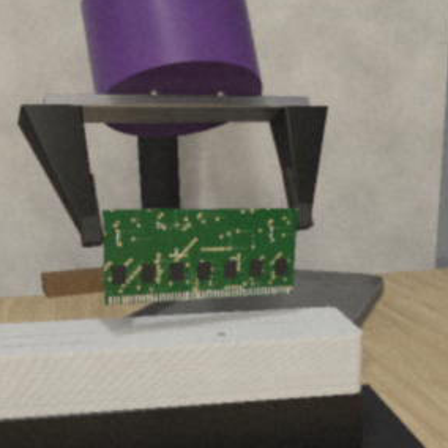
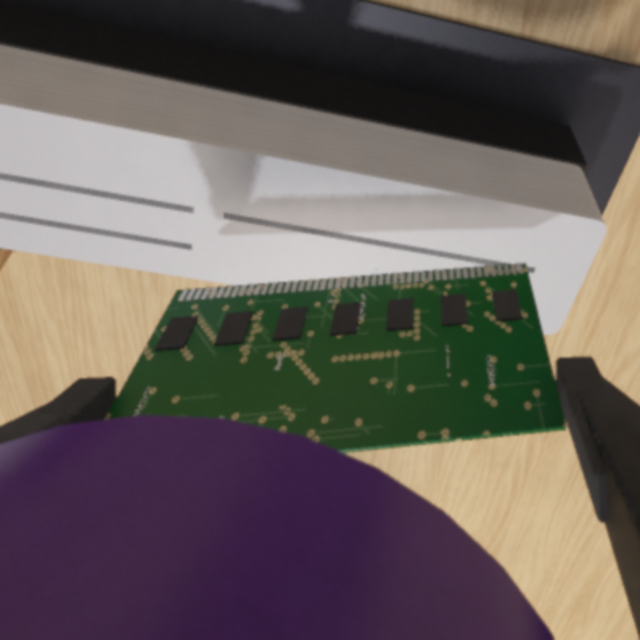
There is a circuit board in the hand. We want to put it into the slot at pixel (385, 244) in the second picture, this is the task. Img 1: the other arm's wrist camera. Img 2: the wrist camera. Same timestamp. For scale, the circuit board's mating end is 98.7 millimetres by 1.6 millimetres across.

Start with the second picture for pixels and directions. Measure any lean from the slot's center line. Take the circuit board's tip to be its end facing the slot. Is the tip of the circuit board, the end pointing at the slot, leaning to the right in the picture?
No
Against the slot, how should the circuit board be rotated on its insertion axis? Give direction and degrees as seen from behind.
Clockwise 15.7°
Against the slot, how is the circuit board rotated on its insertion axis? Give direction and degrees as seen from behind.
Anticlockwise 15.7°
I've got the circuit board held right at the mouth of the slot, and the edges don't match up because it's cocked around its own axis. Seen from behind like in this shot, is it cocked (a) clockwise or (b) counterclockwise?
b
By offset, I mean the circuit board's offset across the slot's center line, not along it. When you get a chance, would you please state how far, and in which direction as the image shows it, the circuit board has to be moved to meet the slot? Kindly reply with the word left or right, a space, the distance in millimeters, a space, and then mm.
right 6.9 mm
